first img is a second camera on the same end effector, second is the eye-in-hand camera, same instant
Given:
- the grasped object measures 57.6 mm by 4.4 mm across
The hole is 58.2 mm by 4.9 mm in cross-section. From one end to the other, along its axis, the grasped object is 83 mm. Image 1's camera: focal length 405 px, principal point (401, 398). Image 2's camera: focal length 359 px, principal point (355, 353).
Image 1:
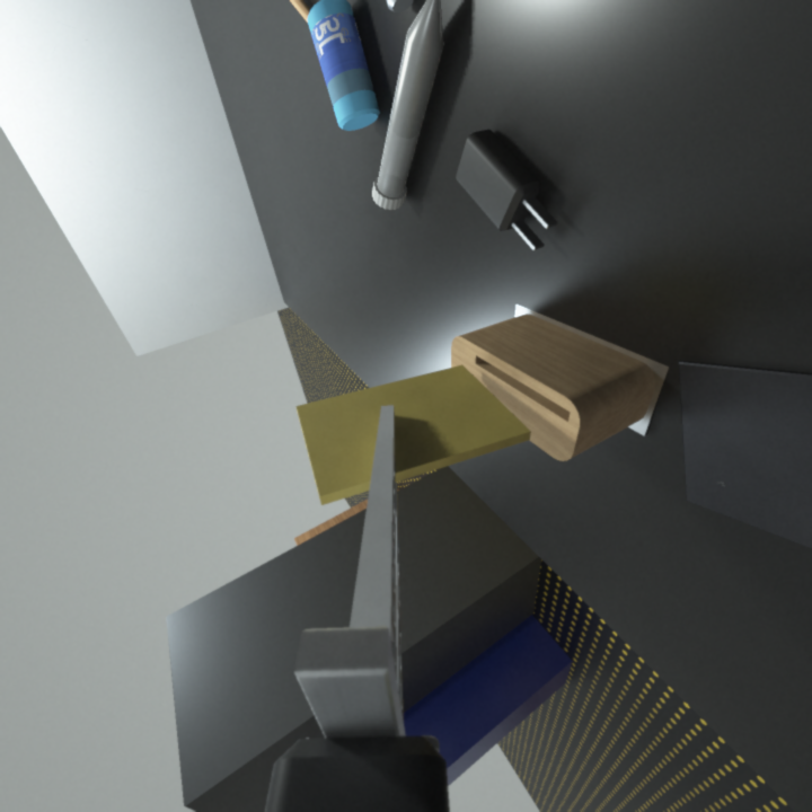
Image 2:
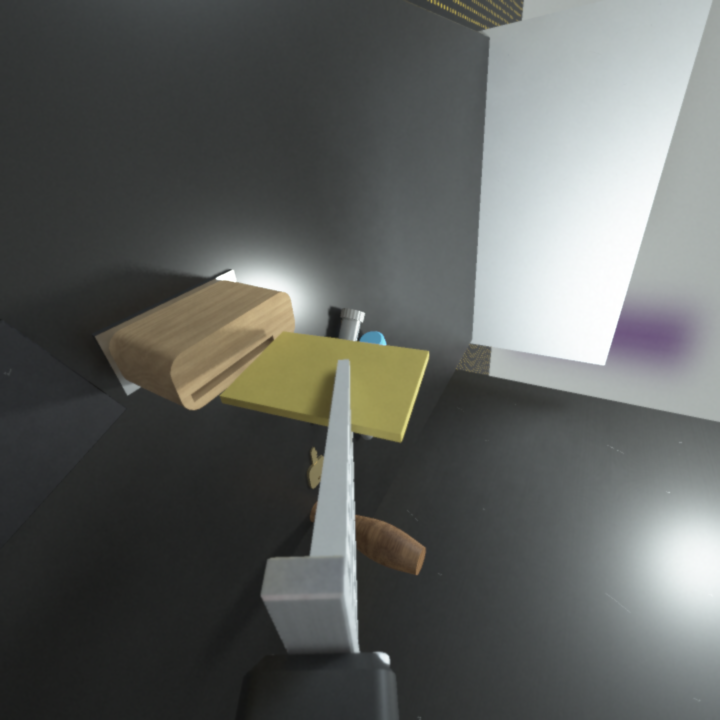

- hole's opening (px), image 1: (516, 384)
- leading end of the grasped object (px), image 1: (492, 397)
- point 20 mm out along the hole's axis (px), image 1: (481, 399)
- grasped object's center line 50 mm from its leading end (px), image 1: (386, 427)
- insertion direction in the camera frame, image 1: [0.86, -0.33, 0.39]
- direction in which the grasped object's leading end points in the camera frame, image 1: [0.94, -0.25, 0.25]
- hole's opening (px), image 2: (237, 365)
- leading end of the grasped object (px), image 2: (255, 363)
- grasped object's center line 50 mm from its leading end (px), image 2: (346, 378)
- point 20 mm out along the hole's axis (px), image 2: (266, 375)
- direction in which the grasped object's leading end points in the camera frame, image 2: [-0.94, -0.14, 0.31]
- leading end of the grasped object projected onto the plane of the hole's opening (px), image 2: (239, 357)
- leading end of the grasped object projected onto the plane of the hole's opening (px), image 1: (512, 389)
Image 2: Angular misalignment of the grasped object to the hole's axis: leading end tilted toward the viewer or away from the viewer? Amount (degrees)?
toward, 7°
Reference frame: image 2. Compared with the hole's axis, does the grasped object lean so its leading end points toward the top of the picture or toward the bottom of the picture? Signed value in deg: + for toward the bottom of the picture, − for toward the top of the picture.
+8
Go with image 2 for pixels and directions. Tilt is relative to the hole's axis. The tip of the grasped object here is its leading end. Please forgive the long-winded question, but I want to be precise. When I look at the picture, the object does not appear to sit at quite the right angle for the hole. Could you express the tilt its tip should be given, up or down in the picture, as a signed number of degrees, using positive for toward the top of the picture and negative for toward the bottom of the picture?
+8°
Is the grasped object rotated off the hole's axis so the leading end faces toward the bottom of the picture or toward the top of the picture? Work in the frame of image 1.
down
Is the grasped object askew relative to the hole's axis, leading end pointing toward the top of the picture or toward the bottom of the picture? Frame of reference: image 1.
down
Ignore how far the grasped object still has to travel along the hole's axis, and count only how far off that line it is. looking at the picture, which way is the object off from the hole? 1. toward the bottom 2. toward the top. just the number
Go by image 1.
1
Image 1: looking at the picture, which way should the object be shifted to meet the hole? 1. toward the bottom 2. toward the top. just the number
2
